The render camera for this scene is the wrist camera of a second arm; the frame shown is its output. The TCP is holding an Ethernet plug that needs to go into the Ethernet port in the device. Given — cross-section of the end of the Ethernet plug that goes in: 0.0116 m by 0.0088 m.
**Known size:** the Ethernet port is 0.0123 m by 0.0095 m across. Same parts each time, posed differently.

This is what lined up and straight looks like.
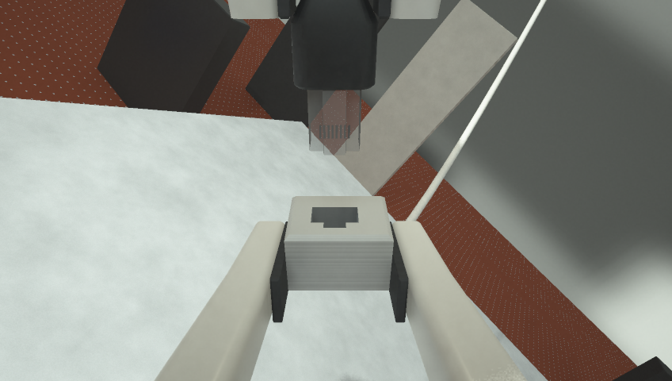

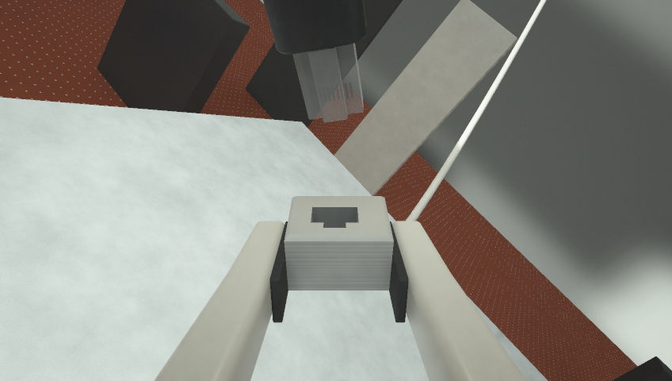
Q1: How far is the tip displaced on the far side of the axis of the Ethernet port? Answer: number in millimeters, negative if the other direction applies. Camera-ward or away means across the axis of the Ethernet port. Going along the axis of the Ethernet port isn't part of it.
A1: -3.7
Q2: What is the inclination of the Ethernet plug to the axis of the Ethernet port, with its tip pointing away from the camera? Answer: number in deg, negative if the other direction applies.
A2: 8
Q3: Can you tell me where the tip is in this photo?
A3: (336, 109)

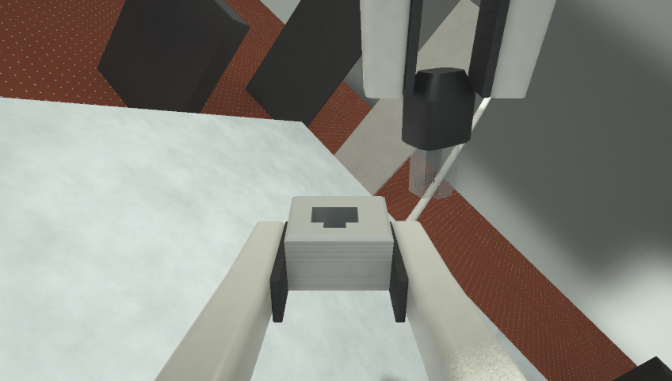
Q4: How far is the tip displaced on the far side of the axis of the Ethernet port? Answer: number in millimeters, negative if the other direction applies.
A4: 15.6
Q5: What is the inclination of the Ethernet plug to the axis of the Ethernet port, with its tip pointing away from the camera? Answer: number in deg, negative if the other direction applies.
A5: -5
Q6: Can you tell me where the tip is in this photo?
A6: (431, 190)

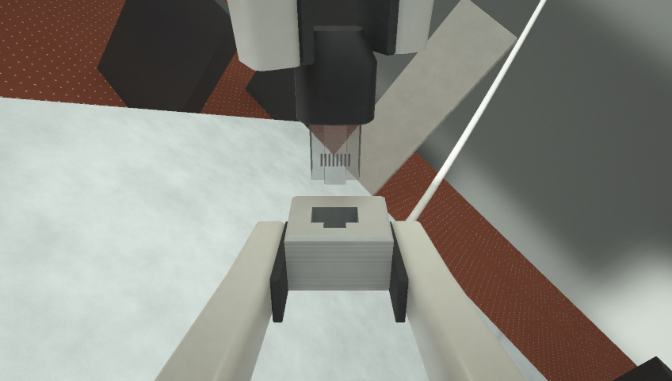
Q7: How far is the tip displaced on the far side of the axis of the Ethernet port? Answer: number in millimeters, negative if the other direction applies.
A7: -0.2
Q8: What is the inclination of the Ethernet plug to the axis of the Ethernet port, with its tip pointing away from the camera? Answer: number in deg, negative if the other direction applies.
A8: 0
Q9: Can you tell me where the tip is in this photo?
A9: (335, 174)

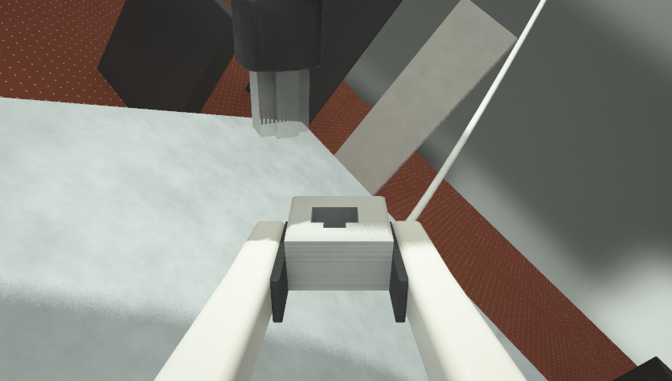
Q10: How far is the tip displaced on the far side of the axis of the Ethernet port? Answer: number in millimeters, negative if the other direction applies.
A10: 2.2
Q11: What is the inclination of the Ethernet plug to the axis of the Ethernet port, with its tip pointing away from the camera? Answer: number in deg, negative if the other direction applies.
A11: 0
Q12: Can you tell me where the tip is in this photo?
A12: (280, 129)

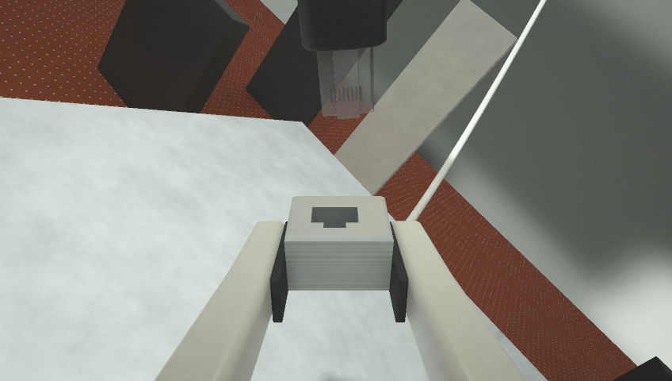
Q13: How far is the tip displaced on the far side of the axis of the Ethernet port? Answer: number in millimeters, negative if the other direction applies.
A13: 2.2
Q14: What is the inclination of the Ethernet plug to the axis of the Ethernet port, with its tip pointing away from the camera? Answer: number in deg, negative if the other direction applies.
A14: 5
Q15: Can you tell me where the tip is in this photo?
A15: (347, 109)

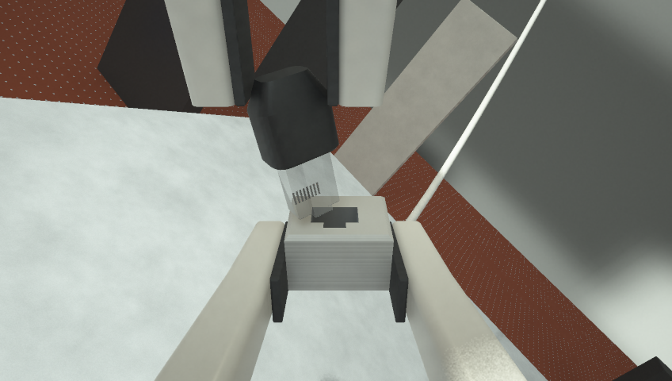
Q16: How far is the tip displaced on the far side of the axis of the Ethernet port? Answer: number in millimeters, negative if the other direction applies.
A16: -1.7
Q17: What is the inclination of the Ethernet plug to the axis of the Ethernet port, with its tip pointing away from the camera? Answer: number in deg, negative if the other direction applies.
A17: -1
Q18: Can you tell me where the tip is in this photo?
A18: (314, 205)

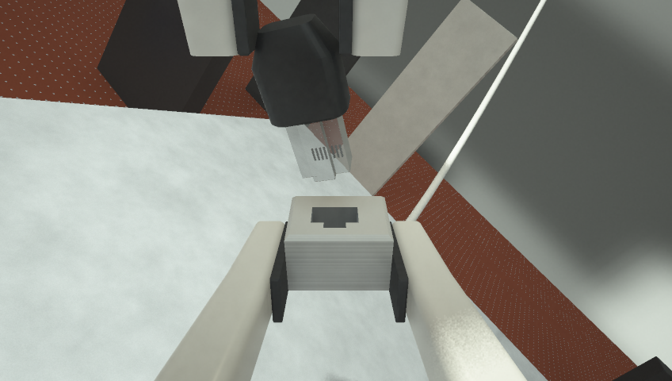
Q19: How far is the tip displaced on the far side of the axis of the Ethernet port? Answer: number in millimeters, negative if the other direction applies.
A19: -1.7
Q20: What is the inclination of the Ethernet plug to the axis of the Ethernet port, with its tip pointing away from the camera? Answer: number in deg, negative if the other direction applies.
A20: 5
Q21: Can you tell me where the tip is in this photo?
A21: (327, 167)
